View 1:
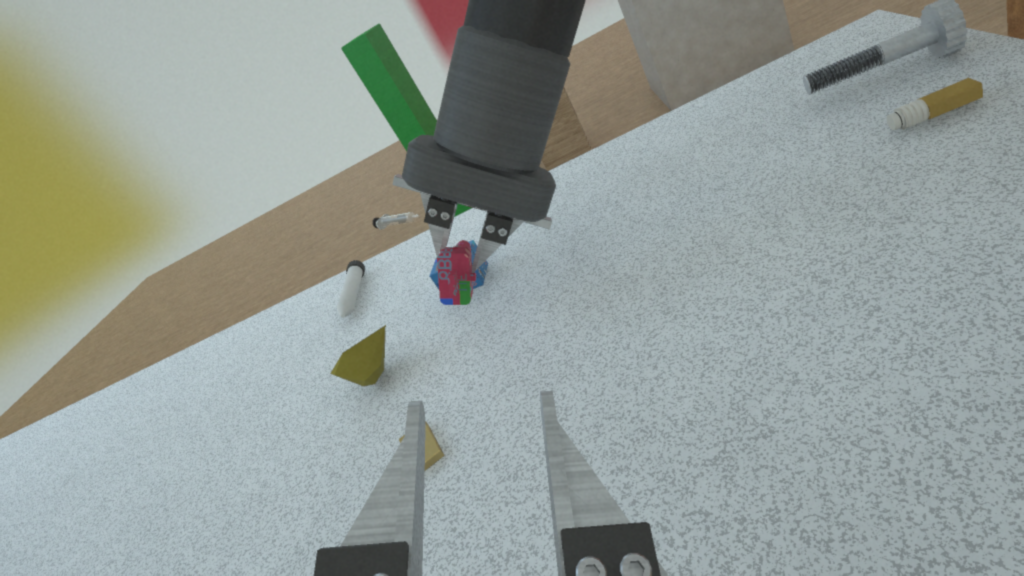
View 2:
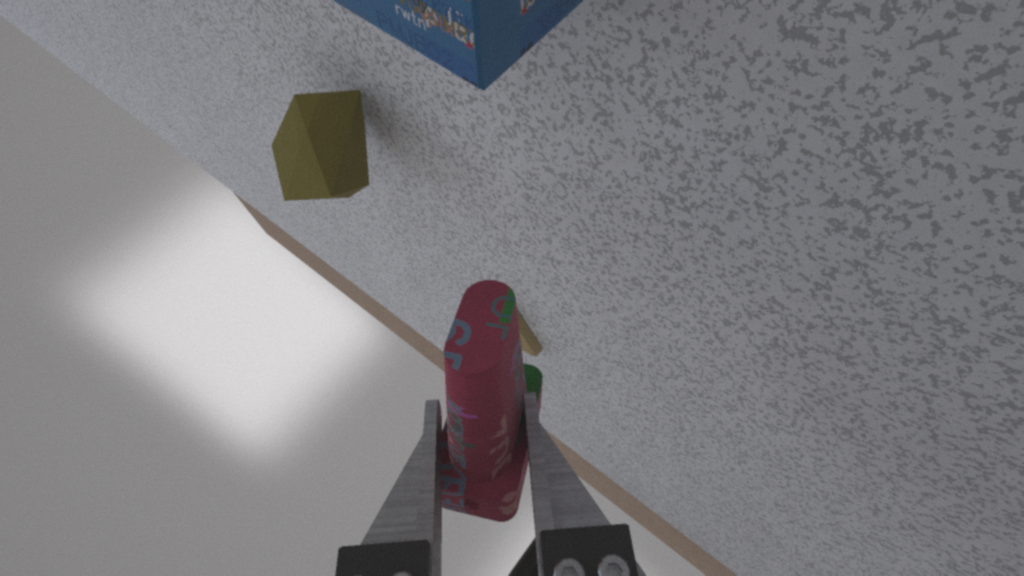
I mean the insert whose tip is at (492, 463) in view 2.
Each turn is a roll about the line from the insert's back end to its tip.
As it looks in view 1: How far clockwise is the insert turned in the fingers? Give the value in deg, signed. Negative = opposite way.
-17
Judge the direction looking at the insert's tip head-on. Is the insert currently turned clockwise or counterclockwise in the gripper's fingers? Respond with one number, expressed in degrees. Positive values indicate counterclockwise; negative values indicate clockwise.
17
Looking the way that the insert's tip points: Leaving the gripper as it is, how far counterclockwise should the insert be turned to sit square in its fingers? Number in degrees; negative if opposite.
17
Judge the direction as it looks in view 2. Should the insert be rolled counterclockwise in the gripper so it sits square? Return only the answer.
Yes
